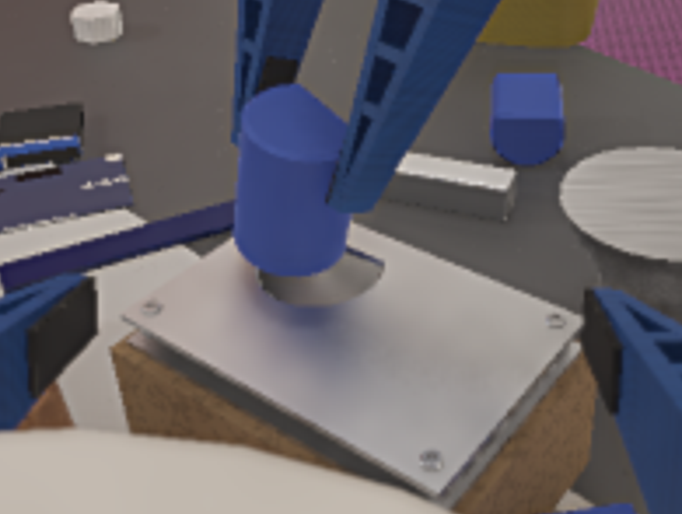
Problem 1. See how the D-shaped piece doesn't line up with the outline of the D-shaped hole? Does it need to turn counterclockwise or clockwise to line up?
counterclockwise

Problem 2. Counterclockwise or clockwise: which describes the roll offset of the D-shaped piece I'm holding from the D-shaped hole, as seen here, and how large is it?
Clockwise, 11°.

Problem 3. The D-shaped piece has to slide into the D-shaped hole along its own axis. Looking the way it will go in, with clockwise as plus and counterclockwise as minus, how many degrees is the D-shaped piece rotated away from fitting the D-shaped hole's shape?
+11°

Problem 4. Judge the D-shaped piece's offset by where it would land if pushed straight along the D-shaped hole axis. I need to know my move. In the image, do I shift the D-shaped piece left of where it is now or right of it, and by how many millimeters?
Right of it, 7.2 mm

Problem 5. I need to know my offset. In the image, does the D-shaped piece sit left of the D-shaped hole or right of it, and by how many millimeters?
Left of it, 7.2 mm

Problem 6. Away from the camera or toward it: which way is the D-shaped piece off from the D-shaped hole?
away

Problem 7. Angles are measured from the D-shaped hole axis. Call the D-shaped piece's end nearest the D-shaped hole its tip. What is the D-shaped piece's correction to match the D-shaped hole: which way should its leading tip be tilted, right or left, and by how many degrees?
Right, 10 degrees

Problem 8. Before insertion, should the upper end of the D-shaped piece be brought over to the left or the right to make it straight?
left

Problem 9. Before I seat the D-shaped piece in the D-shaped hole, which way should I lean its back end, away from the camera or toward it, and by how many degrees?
Away from the camera, by 10 degrees.

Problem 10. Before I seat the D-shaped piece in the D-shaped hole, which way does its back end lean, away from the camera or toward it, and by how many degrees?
Toward the camera, by 10 degrees.
